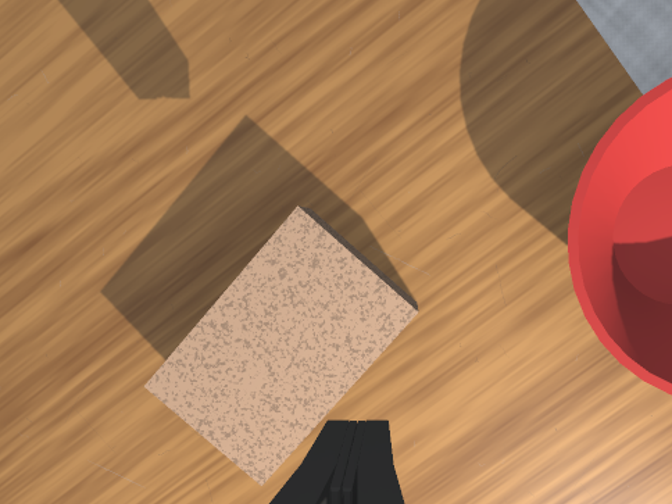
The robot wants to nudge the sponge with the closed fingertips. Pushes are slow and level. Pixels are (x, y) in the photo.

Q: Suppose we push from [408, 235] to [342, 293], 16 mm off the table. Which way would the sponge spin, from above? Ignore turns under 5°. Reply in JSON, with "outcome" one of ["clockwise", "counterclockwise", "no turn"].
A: {"outcome": "no turn"}
